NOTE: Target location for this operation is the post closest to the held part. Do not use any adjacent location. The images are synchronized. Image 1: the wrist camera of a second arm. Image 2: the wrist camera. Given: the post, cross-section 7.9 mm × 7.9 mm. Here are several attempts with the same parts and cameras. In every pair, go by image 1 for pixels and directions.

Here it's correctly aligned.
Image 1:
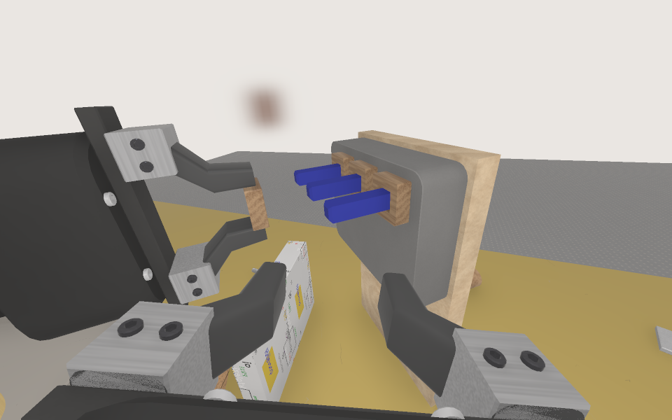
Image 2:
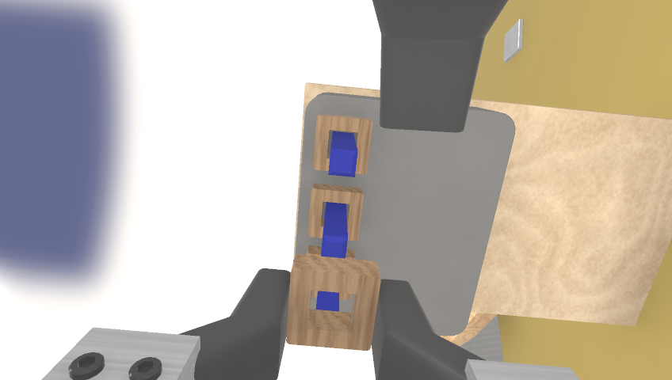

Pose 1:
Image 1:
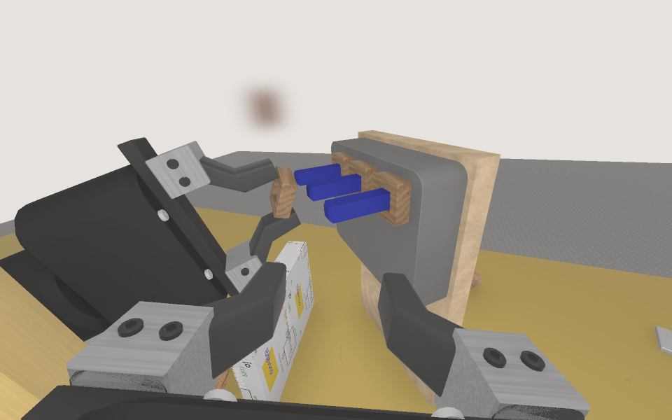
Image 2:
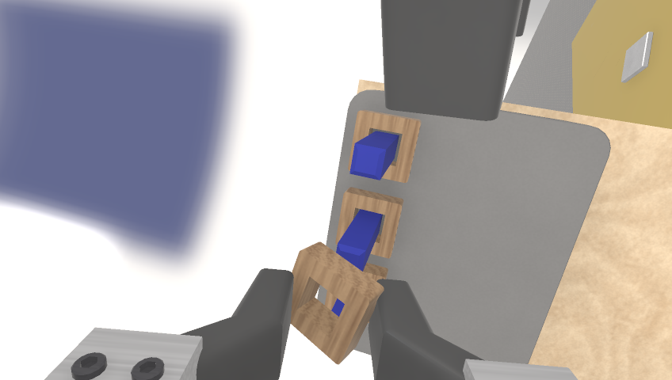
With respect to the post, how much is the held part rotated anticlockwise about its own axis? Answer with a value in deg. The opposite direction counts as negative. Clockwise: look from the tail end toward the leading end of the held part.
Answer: -12

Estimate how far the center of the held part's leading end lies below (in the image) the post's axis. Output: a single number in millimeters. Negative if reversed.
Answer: -1.7

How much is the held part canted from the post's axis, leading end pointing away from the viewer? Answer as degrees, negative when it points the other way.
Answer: 7

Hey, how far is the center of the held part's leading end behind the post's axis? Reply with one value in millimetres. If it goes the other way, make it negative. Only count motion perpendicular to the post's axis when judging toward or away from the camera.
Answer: 4.5

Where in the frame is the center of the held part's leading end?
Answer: (289, 192)

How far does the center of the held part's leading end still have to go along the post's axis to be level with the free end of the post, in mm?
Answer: 8.8 mm

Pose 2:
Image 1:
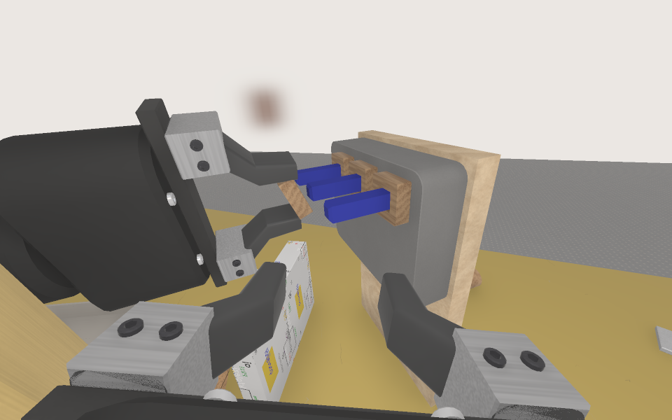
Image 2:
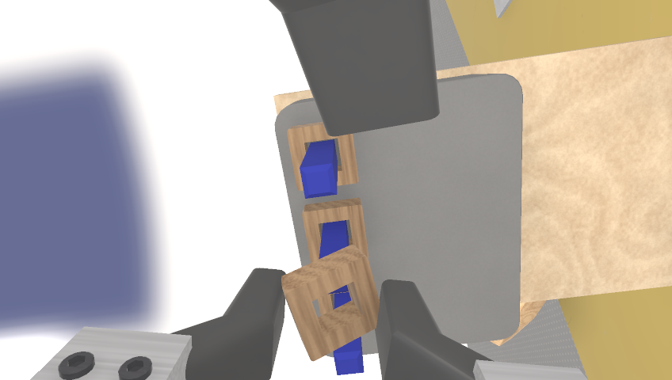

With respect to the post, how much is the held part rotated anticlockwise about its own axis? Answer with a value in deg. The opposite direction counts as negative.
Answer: 7

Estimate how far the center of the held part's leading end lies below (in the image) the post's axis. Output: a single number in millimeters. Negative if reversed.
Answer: -1.6

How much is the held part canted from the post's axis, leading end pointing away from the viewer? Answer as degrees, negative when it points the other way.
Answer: -9

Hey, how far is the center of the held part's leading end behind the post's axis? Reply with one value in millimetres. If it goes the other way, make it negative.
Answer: -0.7

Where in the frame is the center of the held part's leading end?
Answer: (299, 191)

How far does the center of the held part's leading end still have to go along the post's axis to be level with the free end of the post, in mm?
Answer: 4.4 mm

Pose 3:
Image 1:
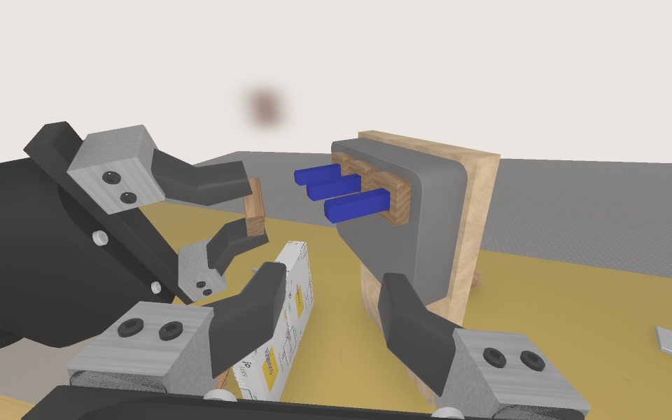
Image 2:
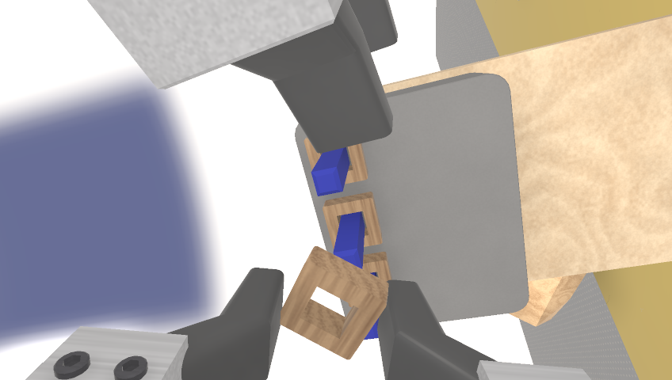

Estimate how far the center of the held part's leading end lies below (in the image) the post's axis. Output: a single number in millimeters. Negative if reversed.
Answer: 2.5

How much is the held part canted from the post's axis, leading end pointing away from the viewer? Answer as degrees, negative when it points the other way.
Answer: 2

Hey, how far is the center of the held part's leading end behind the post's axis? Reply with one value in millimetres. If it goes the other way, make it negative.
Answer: -5.8

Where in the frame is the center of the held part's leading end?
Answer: (261, 207)

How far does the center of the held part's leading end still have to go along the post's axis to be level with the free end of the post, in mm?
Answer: 24.8 mm

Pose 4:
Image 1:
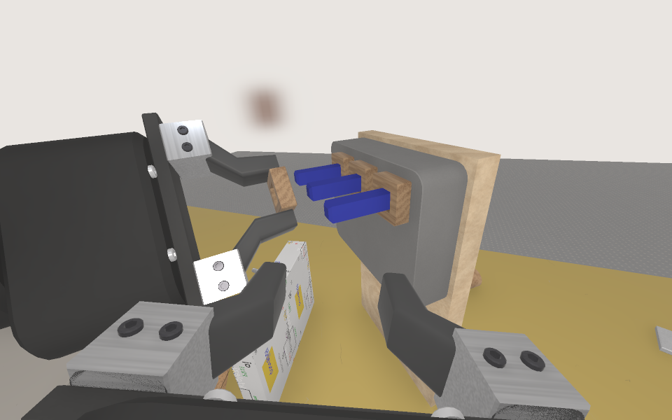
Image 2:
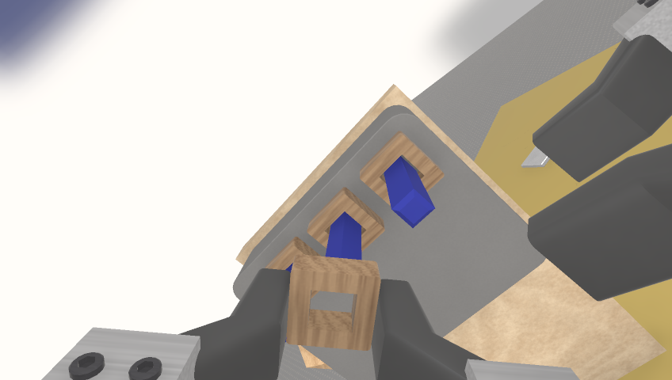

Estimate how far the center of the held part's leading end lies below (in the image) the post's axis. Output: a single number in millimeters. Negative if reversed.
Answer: -2.4

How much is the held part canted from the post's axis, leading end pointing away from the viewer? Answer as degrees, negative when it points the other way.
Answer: 3

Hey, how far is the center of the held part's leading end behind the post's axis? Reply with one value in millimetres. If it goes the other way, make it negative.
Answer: -1.3

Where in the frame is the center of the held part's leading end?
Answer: (288, 191)

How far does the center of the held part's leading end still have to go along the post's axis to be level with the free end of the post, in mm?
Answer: 10.2 mm
